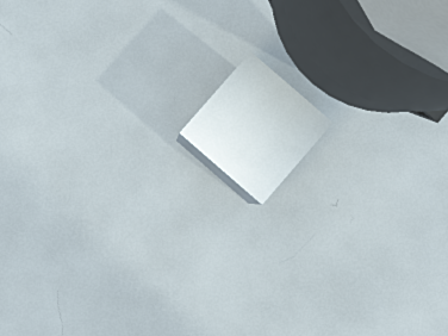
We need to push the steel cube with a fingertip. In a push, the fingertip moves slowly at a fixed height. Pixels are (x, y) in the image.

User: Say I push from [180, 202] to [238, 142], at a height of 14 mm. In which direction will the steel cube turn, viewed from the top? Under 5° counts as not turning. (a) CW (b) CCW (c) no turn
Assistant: c
